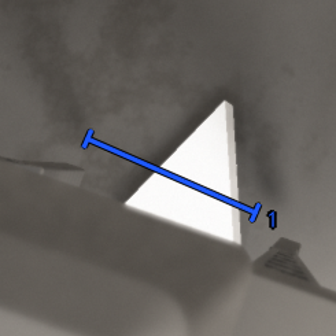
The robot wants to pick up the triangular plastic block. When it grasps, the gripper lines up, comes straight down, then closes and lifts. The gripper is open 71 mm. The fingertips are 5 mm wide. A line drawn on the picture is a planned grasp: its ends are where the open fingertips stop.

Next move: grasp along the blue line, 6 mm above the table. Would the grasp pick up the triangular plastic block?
Yes
